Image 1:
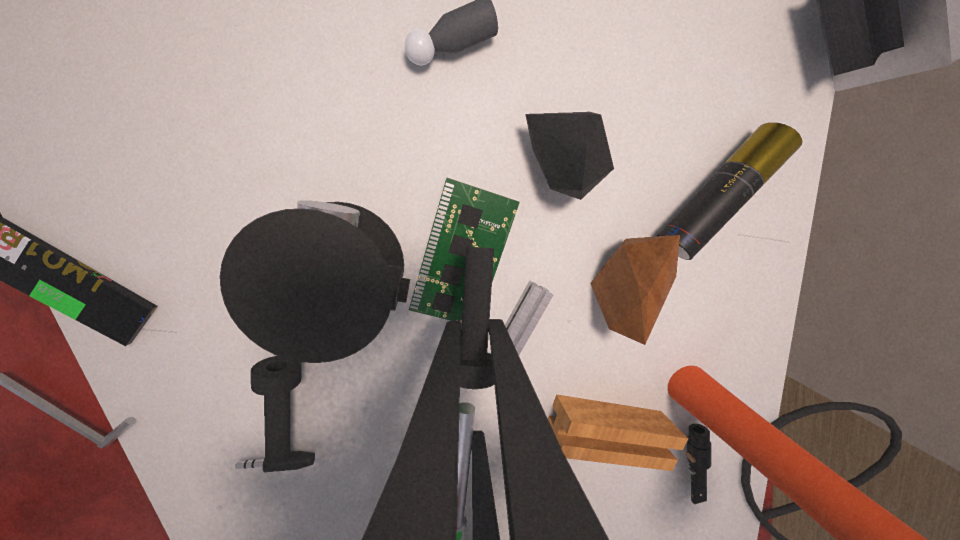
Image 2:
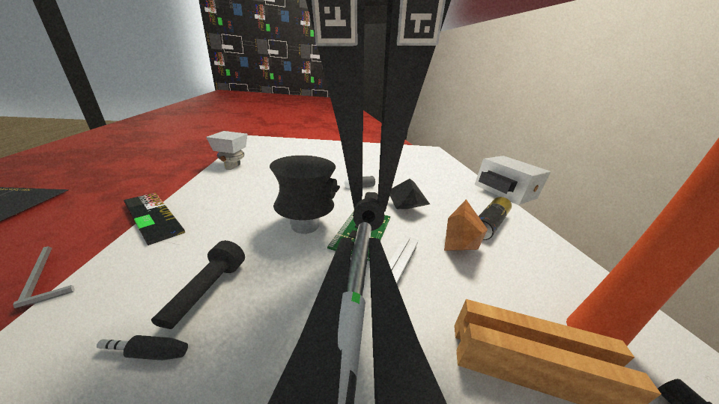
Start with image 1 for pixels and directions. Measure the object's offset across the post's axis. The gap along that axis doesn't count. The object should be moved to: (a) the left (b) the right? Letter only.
a
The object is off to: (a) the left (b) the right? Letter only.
b
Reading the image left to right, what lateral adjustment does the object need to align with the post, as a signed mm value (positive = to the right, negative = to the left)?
-1.2 mm
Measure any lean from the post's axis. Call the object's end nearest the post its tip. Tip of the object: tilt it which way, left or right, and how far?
2° to the left
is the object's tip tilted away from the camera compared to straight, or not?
no
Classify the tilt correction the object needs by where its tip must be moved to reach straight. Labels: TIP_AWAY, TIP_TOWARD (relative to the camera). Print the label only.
TIP_AWAY
